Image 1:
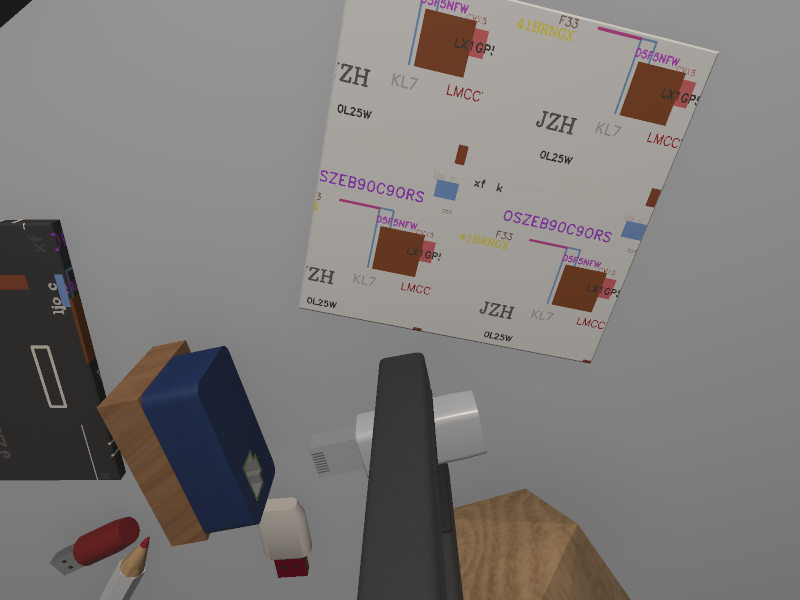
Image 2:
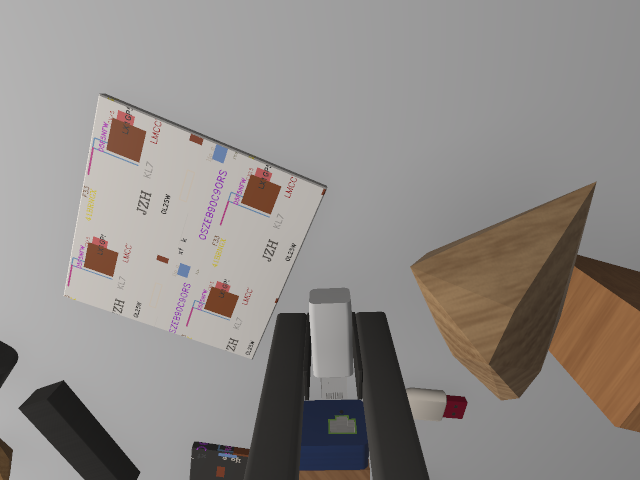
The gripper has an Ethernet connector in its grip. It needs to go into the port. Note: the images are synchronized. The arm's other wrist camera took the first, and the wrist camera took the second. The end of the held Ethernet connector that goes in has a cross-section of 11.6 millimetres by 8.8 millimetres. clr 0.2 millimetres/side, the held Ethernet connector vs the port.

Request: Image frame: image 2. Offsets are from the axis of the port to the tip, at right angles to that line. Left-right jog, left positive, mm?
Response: -3.3 mm
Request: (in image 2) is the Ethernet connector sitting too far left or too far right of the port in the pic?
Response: too far left
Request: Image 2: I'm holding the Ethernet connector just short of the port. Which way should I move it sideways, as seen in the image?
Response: Right.
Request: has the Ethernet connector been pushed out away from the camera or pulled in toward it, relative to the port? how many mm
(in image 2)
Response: pulled in toward the camera, 1.1 mm
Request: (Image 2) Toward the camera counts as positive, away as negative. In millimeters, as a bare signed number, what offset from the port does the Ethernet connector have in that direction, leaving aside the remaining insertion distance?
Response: 1.1
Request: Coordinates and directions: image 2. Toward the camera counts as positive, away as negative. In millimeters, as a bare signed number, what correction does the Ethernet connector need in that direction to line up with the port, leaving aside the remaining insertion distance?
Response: -1.1
